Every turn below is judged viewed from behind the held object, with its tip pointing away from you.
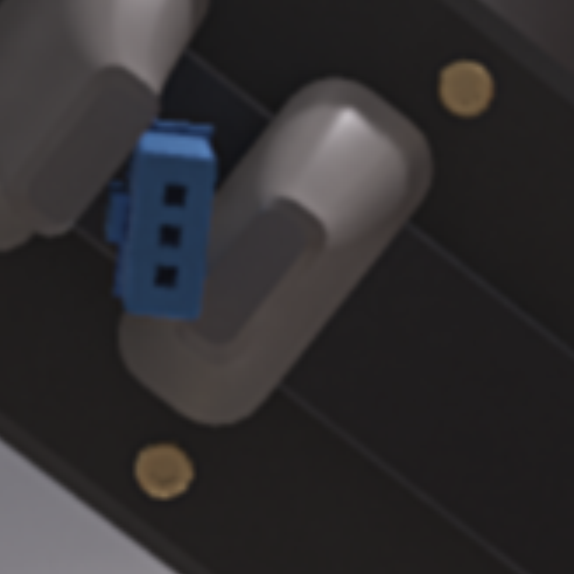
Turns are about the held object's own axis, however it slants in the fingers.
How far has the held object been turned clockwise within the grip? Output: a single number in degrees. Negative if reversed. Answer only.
32
